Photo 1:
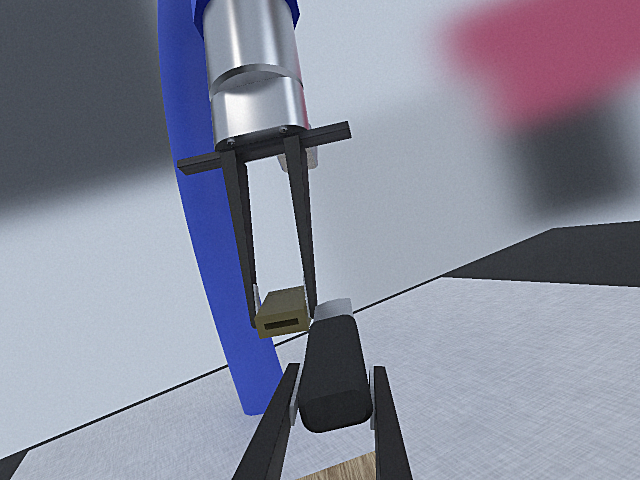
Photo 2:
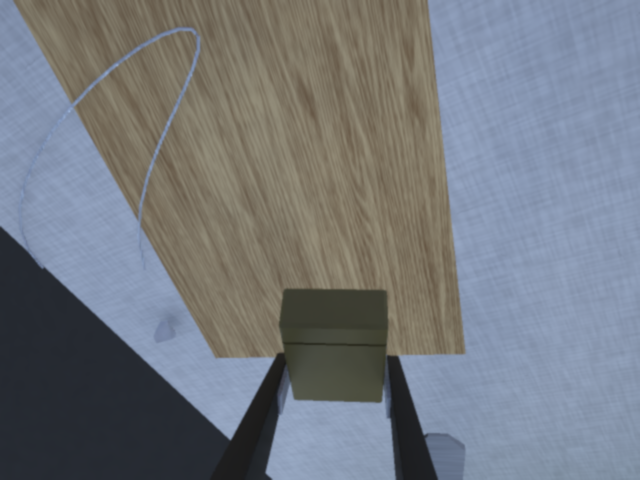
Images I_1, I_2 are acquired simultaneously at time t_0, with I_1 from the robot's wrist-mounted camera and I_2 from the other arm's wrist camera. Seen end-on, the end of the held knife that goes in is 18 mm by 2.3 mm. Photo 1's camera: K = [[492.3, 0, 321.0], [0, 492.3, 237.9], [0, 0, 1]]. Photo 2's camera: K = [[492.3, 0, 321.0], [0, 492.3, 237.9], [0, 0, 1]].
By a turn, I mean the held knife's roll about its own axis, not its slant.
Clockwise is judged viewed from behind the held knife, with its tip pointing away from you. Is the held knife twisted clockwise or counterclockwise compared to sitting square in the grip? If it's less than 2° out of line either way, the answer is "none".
counterclockwise

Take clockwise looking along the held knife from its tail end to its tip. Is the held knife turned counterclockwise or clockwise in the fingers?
counterclockwise

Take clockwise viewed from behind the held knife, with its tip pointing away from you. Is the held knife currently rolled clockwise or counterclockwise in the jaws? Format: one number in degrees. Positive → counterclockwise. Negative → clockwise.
+15
